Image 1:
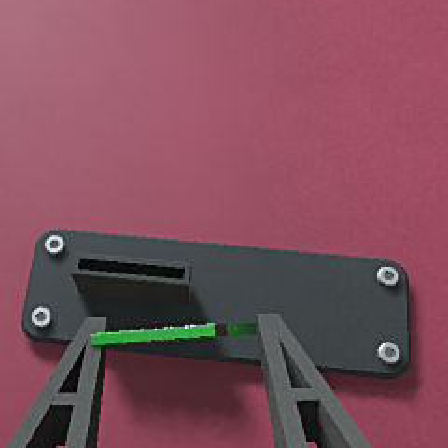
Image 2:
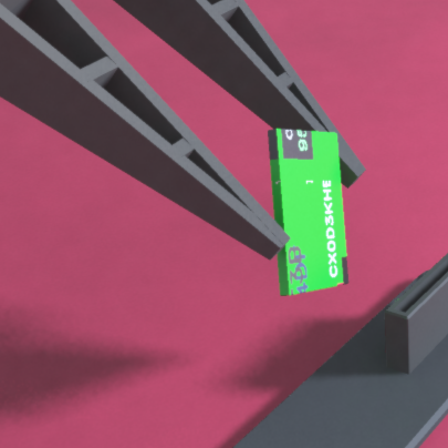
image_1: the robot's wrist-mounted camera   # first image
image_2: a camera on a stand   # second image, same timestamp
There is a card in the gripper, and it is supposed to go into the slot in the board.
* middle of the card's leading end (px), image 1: (215, 332)
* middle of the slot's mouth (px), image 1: (131, 268)
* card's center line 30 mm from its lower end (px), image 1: (155, 335)
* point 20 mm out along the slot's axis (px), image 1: (125, 234)
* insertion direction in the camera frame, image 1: [0.04, 0.39, 0.92]
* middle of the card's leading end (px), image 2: (316, 289)
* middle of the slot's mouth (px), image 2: (429, 282)
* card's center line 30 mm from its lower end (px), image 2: (304, 141)
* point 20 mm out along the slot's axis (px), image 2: (428, 198)
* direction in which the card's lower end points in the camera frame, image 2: [0.09, 0.99, -0.06]
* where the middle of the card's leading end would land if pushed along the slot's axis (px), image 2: (317, 311)
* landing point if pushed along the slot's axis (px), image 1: (214, 338)
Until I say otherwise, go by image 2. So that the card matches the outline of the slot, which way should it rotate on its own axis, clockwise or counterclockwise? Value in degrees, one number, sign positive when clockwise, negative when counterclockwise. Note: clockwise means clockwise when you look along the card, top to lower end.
7.2
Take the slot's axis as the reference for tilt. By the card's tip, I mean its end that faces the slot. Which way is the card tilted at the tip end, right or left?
Right
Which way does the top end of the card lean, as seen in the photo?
Left
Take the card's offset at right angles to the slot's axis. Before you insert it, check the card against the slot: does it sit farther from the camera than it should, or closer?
Closer
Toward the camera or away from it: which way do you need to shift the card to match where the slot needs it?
Away
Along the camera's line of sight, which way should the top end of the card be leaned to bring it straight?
Toward the camera
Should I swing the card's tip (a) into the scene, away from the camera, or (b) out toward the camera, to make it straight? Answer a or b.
a
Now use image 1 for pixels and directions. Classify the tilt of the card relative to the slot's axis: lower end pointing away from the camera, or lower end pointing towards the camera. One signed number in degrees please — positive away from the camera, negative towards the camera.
15.9
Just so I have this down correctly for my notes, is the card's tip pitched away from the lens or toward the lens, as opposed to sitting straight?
Away
